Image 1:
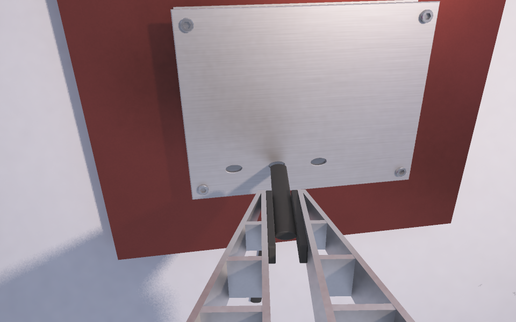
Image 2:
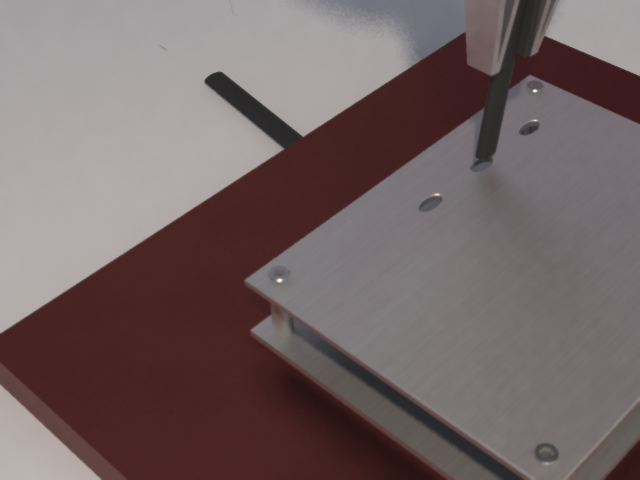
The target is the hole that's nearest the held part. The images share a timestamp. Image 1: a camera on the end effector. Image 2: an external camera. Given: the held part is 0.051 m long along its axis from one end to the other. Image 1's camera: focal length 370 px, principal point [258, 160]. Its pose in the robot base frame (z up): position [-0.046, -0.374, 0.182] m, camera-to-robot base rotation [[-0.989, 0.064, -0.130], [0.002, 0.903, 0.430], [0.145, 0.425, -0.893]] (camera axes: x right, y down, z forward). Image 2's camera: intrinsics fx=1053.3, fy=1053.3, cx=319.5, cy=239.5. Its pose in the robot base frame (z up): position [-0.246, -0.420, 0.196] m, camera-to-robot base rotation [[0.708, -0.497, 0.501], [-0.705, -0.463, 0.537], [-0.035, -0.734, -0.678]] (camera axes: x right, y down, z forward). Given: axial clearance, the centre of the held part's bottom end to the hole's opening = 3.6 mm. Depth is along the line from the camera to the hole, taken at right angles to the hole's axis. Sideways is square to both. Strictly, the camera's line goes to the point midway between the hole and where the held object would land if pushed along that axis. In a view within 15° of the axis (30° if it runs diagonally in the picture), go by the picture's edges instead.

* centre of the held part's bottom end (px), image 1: [278, 167]
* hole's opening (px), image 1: [276, 165]
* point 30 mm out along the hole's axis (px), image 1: [291, 198]
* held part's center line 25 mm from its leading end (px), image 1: [281, 195]
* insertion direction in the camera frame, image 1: [-0.14, -0.43, 0.89]
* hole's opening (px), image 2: [481, 163]
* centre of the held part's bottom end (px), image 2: [485, 153]
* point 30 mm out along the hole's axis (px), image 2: [491, 61]
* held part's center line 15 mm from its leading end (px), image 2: [496, 100]
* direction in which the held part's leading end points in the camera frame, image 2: [-0.08, 0.80, 0.60]
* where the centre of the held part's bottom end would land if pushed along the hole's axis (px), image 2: [484, 165]
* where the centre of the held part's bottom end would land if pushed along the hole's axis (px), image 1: [276, 163]
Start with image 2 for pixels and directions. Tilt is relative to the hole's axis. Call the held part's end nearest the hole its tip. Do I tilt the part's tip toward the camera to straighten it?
No.
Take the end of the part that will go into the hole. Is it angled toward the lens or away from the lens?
Toward the lens
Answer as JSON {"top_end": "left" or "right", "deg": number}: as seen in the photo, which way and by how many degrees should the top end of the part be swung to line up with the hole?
{"top_end": "left", "deg": 5}
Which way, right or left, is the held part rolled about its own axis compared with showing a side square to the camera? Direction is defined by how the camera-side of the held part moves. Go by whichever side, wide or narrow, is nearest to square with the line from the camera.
left
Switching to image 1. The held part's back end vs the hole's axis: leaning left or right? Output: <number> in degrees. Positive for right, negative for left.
-8
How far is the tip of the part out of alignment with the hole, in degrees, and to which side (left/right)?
8 degrees, right
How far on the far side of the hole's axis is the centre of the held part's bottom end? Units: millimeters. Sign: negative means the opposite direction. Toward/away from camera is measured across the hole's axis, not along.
-0.8
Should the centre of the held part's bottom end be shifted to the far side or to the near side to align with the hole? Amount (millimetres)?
far side, 0.8 mm
